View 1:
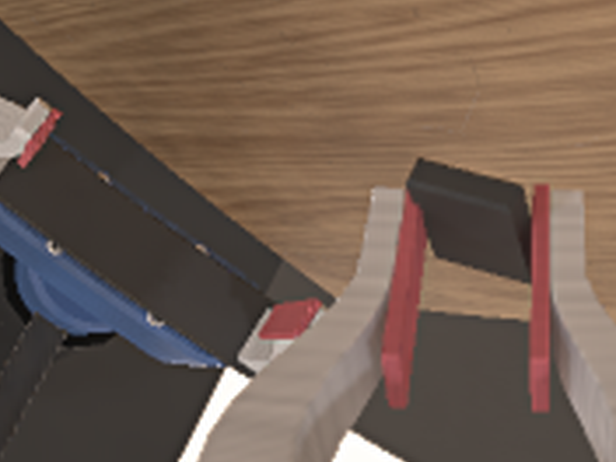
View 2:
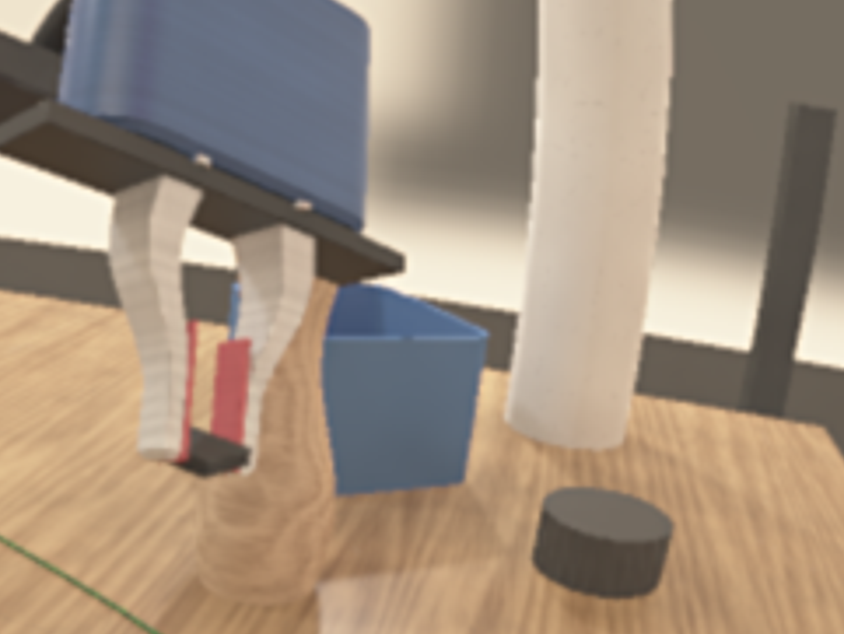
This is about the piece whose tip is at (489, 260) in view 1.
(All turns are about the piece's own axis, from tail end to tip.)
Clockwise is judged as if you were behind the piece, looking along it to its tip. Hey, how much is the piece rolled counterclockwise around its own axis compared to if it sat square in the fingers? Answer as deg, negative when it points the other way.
-19
